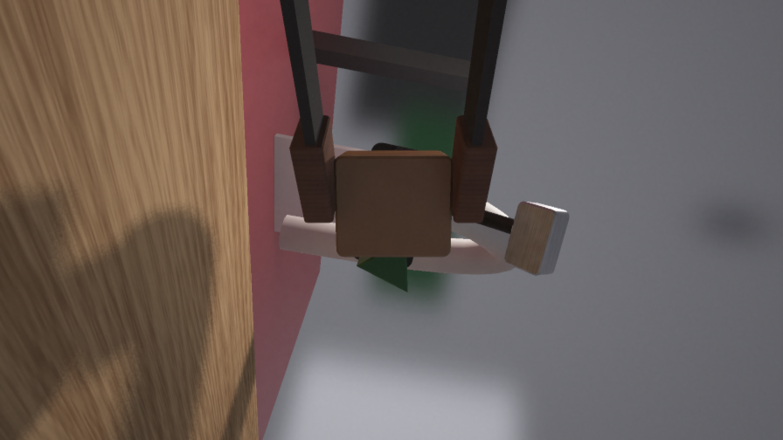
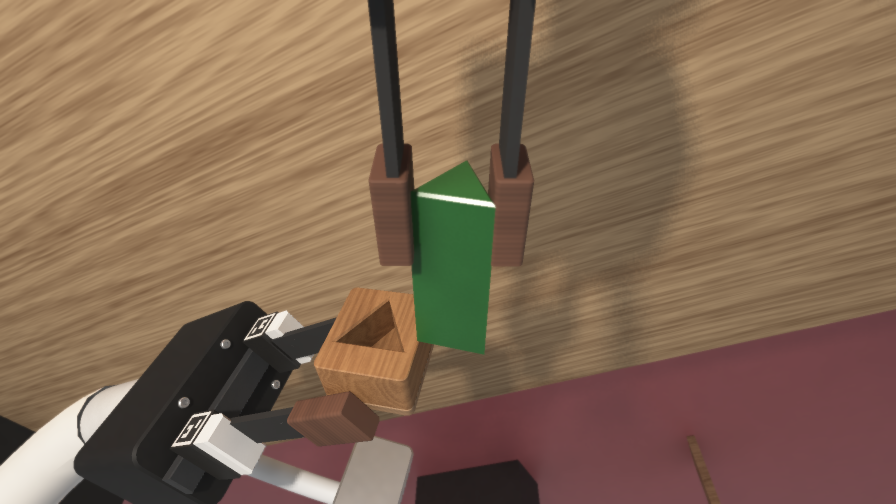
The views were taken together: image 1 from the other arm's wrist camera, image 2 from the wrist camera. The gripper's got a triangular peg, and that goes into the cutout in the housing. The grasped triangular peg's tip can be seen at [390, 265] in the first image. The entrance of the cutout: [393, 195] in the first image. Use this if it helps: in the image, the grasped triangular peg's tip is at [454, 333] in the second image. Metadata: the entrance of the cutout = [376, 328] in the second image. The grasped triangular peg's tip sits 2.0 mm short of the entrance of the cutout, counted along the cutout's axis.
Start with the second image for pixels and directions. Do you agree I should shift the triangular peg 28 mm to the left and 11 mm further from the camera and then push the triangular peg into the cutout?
Not yet. Tilt the triangular peg's back end 3° to the left, pivoting on its tip. Then make that move, and push it straight in.
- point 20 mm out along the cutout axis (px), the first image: [393, 187]
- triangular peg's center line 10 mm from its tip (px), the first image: [390, 258]
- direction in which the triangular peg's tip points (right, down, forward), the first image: [0.00, 0.15, -0.99]
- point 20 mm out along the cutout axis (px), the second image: [367, 292]
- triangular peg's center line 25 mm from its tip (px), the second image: [455, 286]
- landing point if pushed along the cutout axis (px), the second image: [455, 336]
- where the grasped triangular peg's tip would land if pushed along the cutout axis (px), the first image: [390, 267]
